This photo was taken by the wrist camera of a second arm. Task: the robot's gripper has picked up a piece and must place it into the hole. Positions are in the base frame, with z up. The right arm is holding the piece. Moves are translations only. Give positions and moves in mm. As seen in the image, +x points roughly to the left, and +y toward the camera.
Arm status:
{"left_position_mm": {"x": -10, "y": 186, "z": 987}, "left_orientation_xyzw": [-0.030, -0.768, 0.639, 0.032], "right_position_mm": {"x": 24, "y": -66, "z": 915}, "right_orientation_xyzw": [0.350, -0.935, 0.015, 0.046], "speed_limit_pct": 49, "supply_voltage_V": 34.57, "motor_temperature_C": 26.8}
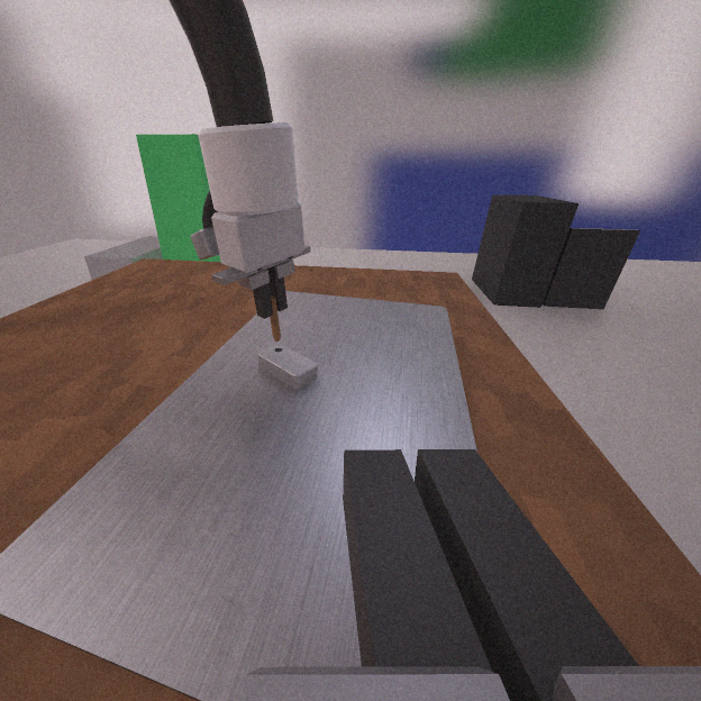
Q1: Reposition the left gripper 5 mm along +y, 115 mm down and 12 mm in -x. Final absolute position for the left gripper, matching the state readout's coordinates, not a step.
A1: {"x": -22, "y": 191, "z": 872}
